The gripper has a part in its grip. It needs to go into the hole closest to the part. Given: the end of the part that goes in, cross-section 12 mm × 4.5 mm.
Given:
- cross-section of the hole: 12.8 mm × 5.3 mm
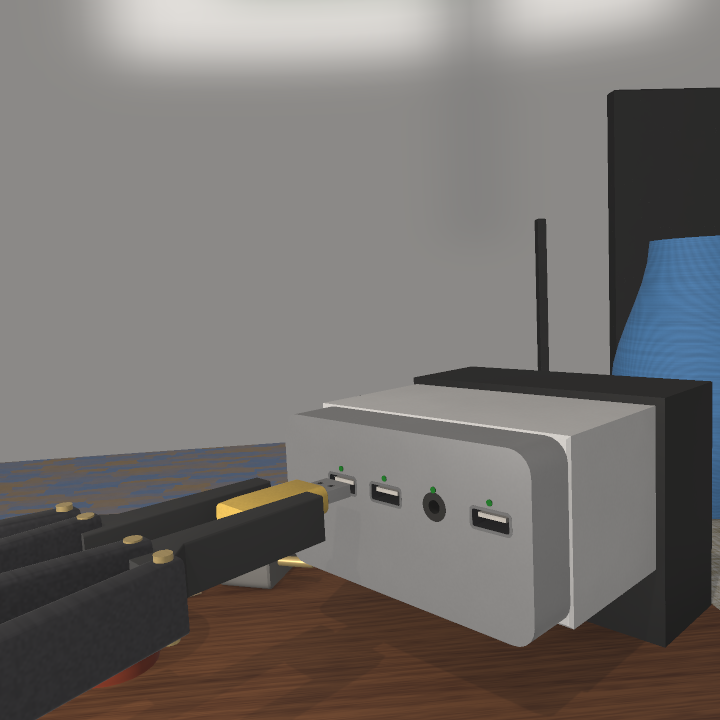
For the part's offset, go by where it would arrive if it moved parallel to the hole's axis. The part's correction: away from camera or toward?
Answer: Away from the camera.

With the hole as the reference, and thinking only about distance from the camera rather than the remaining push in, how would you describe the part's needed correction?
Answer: Further from the camera

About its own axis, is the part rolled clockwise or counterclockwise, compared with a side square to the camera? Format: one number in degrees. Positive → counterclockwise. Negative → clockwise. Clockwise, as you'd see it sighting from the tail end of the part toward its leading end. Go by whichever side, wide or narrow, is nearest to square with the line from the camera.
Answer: -21

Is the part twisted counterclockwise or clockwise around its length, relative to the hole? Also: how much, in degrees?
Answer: 0°

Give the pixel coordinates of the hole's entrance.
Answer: x=342, y=483

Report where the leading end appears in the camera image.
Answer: x=338, y=487

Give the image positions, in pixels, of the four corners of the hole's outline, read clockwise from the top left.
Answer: x=329, y=473, x=354, y=479, x=355, y=494, x=330, y=487

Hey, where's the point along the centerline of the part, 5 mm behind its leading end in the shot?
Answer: x=327, y=490

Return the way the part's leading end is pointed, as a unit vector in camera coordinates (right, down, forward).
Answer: [0.72, -0.11, 0.69]

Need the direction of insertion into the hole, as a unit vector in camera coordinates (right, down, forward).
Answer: [0.72, -0.11, 0.69]

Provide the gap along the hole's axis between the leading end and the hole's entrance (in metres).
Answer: 0.0060 m

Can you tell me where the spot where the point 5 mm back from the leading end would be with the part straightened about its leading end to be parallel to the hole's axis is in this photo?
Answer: x=327, y=490

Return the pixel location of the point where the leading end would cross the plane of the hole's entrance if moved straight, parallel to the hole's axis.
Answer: x=351, y=482

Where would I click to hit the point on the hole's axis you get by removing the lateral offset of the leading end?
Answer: x=329, y=487

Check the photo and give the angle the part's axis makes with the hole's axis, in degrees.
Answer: 0°
